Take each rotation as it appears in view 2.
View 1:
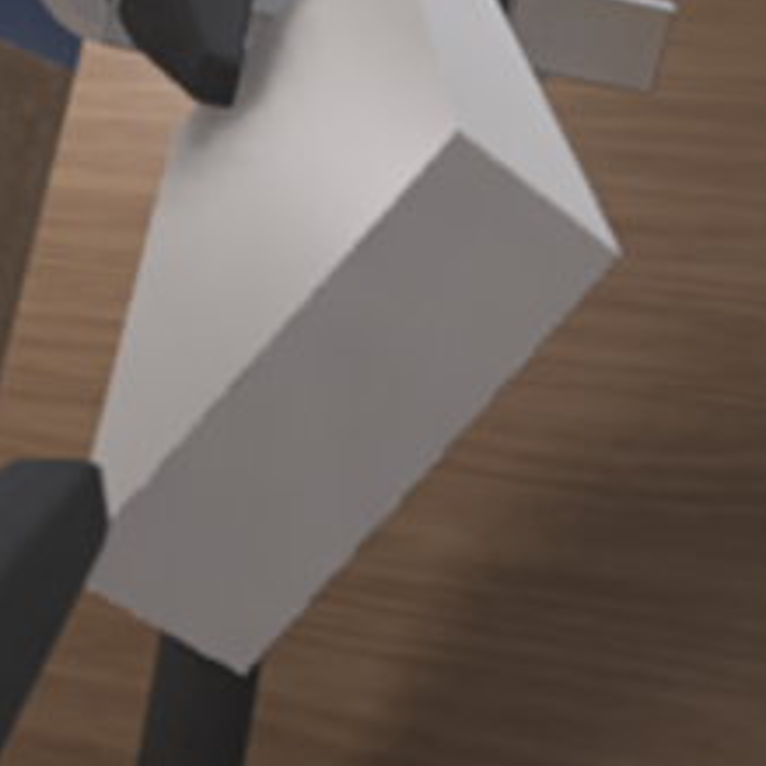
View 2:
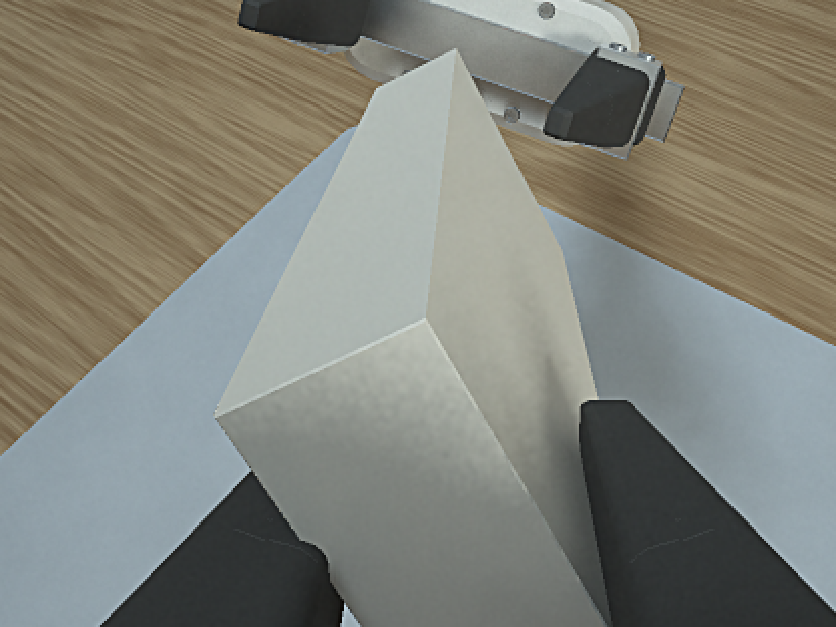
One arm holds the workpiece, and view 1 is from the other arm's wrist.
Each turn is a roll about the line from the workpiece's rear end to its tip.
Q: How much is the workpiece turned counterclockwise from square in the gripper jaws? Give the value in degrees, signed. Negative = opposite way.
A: 27

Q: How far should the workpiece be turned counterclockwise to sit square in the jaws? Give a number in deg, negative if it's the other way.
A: -27
